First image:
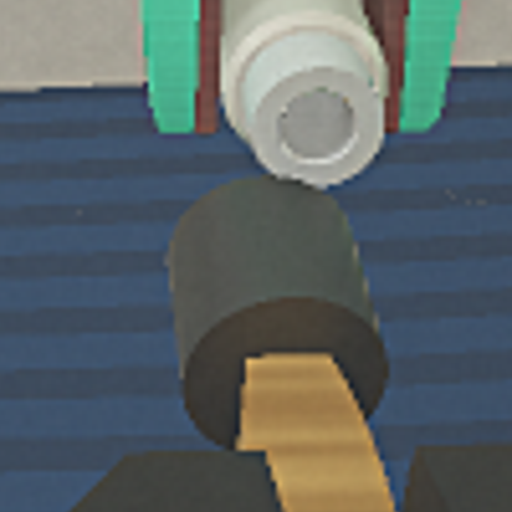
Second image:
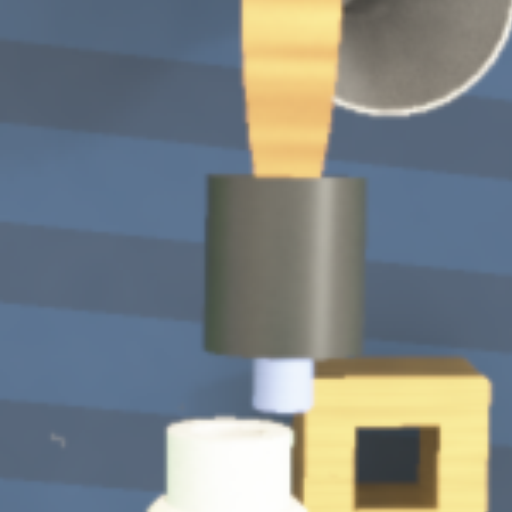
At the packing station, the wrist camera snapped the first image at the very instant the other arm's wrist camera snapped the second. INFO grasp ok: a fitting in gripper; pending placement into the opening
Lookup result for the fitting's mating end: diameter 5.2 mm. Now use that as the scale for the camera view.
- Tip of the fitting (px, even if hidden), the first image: (253, 218)
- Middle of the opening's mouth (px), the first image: (318, 128)
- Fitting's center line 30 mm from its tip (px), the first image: (303, 473)
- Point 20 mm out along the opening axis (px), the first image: (363, 269)
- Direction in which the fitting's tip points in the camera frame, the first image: [0.02, -0.46, 0.89]
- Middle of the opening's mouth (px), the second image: (229, 430)
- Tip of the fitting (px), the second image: (282, 408)
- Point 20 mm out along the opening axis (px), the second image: (233, 193)
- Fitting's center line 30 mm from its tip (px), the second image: (289, 68)
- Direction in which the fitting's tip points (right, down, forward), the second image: [-0.02, 1.00, 0.04]
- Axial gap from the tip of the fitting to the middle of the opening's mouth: 0.6 mm
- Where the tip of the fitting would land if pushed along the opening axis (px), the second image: (282, 414)
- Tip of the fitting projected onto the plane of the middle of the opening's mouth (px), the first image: (252, 214)
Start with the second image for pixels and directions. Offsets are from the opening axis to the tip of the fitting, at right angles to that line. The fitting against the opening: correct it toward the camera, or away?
toward the camera
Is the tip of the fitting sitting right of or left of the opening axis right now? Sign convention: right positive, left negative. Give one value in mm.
4.5
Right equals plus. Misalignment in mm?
4.5 mm
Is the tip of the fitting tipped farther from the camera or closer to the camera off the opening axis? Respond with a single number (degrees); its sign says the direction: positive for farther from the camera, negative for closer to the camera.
-2
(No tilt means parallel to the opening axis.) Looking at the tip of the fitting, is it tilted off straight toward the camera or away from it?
Toward
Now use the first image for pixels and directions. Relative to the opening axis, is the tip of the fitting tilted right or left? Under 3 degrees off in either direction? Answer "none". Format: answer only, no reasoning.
none
